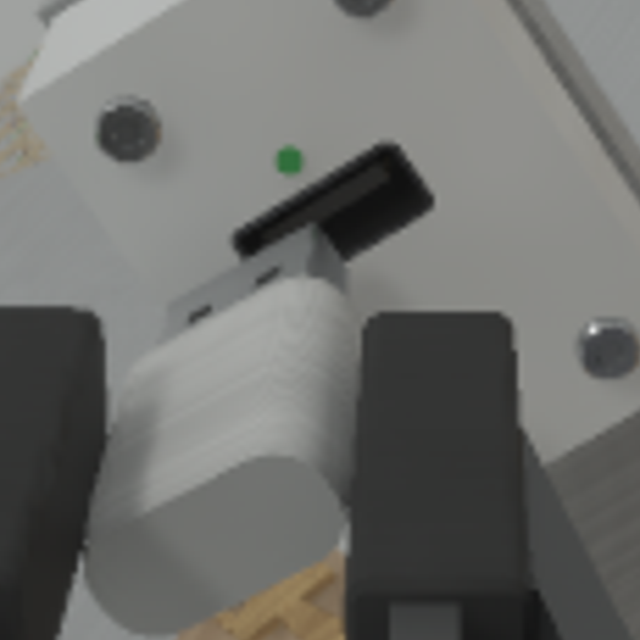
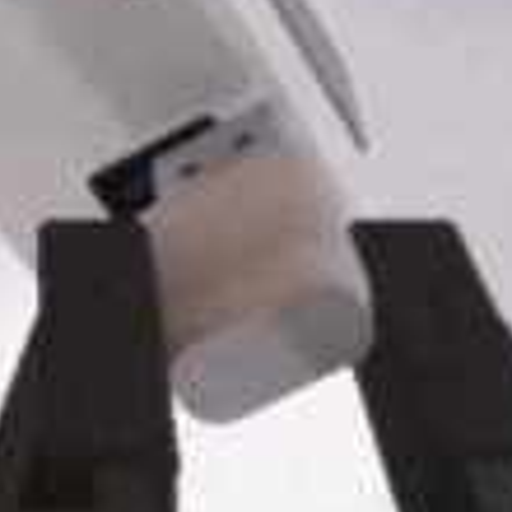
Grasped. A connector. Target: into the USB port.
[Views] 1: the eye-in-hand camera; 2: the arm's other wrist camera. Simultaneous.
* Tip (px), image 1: (258, 287)
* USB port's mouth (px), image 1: (332, 221)
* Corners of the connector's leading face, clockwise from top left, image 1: (166, 302), (315, 219), (351, 272), (202, 353)
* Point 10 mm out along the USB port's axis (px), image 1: (332, 273)
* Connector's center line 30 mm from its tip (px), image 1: (221, 499)
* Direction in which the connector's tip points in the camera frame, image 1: [0.00, -0.18, 0.98]
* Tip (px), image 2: (221, 148)
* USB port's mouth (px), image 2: (162, 170)
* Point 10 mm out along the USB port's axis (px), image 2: (165, 223)
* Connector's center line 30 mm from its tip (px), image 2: (261, 317)
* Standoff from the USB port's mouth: 2.9 mm
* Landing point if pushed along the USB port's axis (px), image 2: (219, 134)
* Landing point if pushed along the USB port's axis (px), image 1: (259, 272)

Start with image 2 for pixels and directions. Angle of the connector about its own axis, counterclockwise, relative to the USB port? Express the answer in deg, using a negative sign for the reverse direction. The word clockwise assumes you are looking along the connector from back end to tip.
-0.8

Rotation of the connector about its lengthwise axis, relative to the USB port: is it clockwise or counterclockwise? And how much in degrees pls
Clockwise, 0.8°

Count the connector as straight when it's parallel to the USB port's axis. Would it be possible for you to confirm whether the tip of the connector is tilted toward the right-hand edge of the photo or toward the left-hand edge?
It is tilted toward the left-hand edge.

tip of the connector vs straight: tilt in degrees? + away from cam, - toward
+2.0°

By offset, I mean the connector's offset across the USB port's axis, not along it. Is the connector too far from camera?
No

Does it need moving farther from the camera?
Yes.

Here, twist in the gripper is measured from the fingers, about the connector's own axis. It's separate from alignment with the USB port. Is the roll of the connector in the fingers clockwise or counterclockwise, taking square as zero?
Counterclockwise

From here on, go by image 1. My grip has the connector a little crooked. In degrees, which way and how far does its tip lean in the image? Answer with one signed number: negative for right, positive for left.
-2.3°

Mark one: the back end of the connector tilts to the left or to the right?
left

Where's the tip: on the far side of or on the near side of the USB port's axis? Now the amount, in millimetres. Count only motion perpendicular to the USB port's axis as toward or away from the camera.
Far side, 4.0 mm
